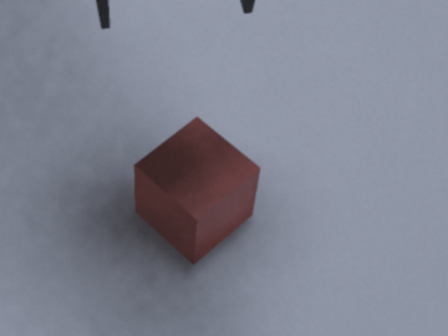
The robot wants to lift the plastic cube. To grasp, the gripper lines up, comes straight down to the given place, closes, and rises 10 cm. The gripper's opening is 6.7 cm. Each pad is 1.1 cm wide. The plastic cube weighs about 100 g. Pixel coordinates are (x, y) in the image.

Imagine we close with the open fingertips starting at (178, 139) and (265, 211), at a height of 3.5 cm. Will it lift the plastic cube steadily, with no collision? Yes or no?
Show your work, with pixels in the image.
Way in: clear.
The fingers overlap it by 1.4 cm from their tips.
Width at the pads: 4.9 cm
Once gripped, the pads press on it head-on.
Weight: about 100 g
Center of mass: (195, 190), 1.3 cm horizontally from the middle of where it's gripped
The pads can hold that.
Answer: Yes
